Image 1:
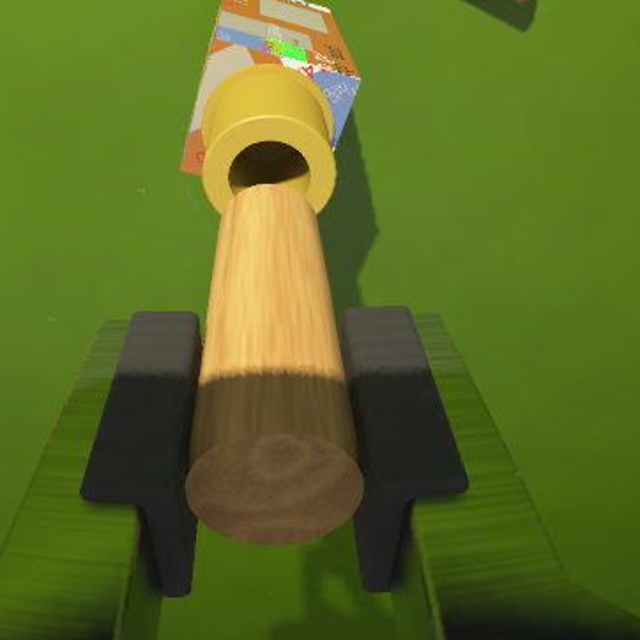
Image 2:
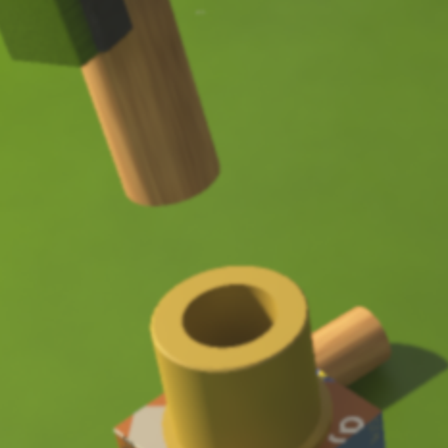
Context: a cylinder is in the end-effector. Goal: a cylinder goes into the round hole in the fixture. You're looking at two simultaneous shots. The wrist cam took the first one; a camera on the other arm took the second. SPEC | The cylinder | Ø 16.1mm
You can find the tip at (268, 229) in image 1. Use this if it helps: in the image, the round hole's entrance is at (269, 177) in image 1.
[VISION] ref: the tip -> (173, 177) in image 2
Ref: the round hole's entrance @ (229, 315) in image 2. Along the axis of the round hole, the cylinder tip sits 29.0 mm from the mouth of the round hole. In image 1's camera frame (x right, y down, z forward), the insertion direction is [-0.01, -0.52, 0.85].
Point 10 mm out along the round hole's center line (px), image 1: (270, 202)
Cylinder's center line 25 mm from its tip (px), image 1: (270, 314)
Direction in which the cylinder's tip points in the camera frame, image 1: [0.00, -0.40, 0.91]
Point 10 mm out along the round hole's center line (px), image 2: (222, 272)
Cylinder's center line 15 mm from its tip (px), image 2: (147, 100)
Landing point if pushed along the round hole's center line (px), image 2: (198, 308)
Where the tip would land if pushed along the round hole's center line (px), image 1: (266, 151)
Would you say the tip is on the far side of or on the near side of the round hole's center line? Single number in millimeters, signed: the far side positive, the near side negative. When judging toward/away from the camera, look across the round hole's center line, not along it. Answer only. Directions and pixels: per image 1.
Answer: -6.2
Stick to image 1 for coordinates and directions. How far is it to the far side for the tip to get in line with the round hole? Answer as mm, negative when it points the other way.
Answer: +6.2
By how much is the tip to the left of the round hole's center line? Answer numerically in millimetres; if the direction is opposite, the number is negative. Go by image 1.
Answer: +0.5
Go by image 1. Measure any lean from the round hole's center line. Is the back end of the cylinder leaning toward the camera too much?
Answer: Yes
